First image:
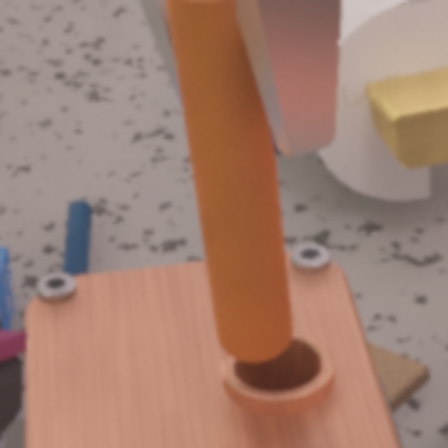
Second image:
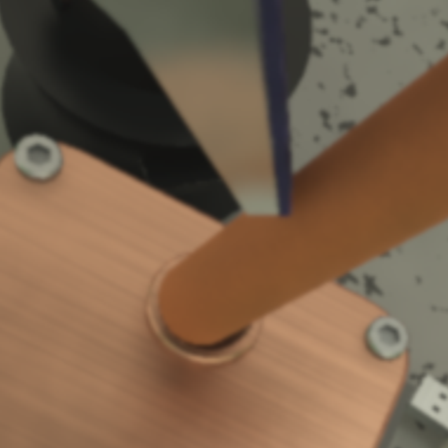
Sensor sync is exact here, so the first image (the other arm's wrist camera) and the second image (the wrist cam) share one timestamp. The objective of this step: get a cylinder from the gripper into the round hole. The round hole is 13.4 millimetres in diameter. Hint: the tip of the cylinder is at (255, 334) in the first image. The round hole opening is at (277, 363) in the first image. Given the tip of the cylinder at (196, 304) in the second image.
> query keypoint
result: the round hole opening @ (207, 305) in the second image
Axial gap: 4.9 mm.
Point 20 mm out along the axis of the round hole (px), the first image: (270, 252)
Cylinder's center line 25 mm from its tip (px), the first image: (241, 223)
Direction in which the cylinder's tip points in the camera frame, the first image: [0.12, 0.73, 0.67]
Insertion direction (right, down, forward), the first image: [0.09, 0.89, 0.45]
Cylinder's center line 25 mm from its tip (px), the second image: (273, 254)
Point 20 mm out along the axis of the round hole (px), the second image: (231, 238)
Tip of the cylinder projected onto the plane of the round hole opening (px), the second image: (191, 318)
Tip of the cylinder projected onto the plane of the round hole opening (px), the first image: (257, 360)
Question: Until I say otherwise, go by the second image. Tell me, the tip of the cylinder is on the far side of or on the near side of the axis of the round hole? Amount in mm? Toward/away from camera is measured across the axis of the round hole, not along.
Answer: 2.8 mm to the near side
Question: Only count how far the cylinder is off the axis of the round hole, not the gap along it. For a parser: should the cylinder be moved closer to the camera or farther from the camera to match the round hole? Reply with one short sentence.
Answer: It should be moved farther from the camera.
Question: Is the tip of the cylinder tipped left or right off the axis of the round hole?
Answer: Left
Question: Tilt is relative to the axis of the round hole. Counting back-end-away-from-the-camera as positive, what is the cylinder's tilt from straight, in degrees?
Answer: -5 degrees
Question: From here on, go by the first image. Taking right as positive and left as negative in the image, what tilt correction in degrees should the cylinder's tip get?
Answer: -2°
